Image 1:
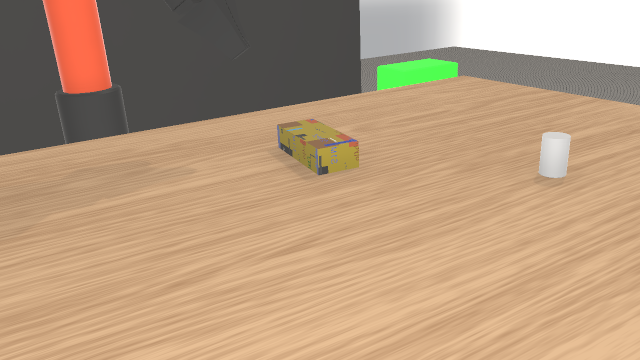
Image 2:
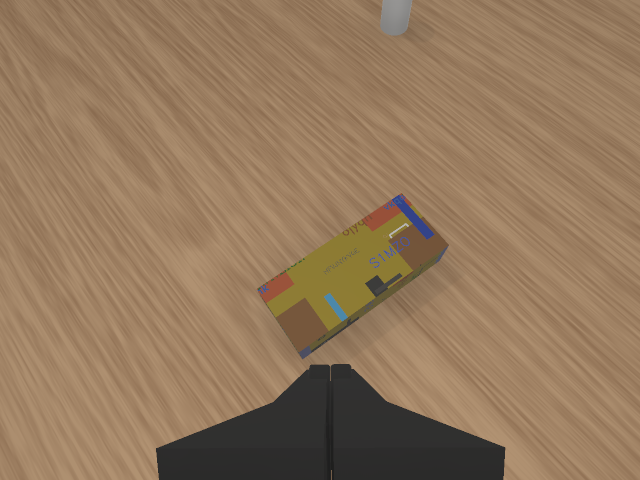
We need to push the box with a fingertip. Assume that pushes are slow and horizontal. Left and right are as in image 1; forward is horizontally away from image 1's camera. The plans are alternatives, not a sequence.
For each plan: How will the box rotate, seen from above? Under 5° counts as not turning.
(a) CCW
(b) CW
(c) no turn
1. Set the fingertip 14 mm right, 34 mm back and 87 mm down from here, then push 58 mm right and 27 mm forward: b
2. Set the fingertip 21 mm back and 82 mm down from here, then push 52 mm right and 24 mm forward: b
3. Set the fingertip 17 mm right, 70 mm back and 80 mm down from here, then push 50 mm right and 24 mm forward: a
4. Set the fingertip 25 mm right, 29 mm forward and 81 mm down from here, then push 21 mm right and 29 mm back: c
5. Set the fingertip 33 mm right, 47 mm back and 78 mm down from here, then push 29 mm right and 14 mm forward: a
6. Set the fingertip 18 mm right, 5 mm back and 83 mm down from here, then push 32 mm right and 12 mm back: b
